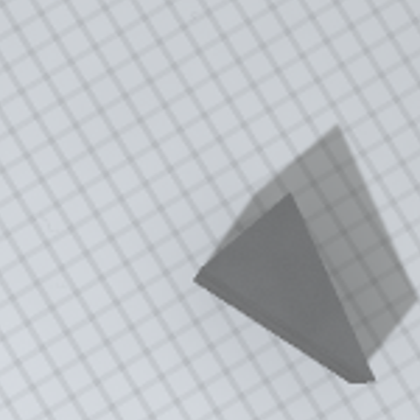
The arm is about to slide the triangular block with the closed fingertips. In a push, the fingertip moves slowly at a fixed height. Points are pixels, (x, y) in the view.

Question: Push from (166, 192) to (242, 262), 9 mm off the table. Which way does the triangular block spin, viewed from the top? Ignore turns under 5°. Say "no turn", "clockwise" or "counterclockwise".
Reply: no turn
